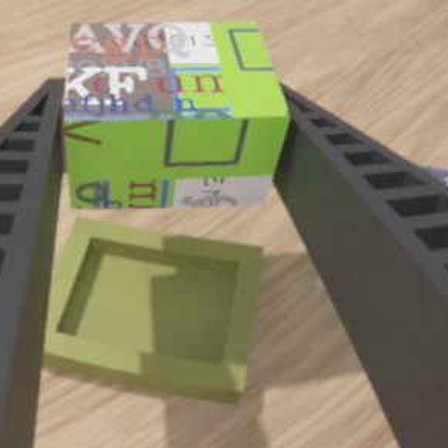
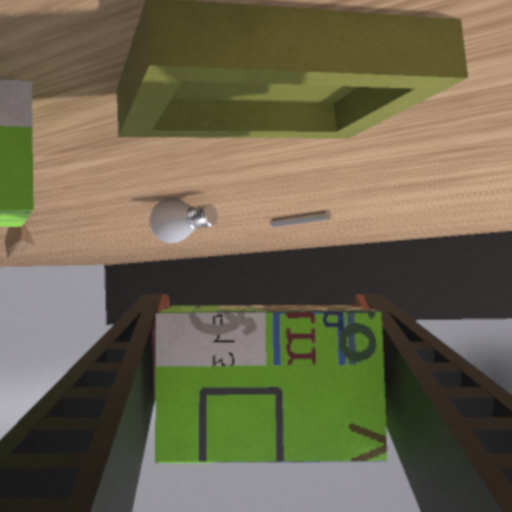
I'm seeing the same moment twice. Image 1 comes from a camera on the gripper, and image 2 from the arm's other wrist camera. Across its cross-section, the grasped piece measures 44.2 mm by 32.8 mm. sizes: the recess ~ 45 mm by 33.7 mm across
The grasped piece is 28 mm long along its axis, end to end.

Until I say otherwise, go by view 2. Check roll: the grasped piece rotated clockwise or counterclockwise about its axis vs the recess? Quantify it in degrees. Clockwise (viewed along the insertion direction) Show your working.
Across its leading end, its midline runs from (165, 308) to (362, 307)
Matched to the recess, that would run from (166, 309) to (353, 306)
So it's rolled about 16° counterclockwise
=> 16° counterclockwise
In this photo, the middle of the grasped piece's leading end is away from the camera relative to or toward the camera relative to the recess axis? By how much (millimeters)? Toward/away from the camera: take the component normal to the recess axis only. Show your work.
View 2: leading end at (264, 308), recess at (273, 111)
View 1: leading end at (163, 155), recess at (151, 297)
Let g be the gap along the axis, d the offset away from view 2's camera, and s the offset to the right in view 2
s ≈ -5.0 mm
In view 2 it looks 43.3 mm out along the axis: 0.96 g + 0.26 d + 0.01 s = 43.3
In view 1 it looks 34.6 mm out along the axis: 0.49 g + 0.87 d - 0.12 s = 34.6
Solving: g = 40.8 mm, d = 16.1 mm
=> 16.1 mm away
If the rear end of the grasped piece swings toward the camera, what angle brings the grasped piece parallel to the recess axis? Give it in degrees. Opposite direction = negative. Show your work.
If it were straight, the grasped piece would be seen about 93° from end-on
It's seen about 92° from end-on
Its rear end leans 93 - 92 = 1° toward the camera, so its leading end points away from the camera
=> -1
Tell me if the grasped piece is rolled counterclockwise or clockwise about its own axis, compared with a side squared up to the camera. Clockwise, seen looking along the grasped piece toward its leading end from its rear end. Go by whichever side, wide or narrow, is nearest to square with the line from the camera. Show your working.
Across its leading end, its midline runs from (165, 308) to (362, 307)
Square to the camera, that would run from (165, 308) to (364, 307)
So it's rolled about 3° clockwise
=> Clockwise
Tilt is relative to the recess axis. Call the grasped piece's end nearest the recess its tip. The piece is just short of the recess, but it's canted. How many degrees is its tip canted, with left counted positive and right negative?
-3°
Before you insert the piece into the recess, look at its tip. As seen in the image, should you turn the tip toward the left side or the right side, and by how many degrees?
The left side, 3 degrees
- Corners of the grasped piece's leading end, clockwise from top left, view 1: (75, 111), (239, 109), (263, 204), (70, 209)
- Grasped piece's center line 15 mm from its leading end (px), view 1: (167, 111)
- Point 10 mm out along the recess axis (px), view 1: (151, 279)
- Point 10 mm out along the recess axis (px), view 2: (277, 158)
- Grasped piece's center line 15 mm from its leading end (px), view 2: (265, 377)
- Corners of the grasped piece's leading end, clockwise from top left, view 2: (156, 311), (171, 306), (348, 305), (381, 310)
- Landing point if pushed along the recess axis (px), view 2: (252, 131)
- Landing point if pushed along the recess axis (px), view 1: (160, 248)
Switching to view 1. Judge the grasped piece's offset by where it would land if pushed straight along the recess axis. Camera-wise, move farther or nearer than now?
Nearer
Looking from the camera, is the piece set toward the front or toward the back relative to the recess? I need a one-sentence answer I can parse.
It is set toward the back.
